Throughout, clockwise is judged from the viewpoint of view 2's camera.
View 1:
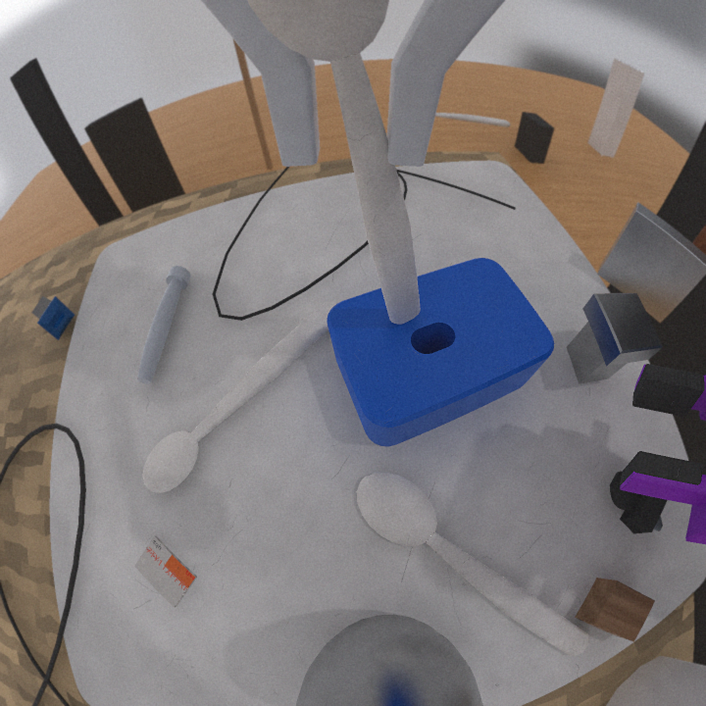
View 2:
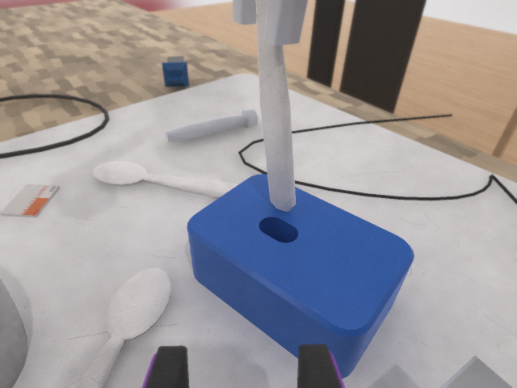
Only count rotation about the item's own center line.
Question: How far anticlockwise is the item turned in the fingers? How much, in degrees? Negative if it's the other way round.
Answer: 22

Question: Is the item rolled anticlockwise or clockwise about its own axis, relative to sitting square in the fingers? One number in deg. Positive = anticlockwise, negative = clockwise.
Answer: 22
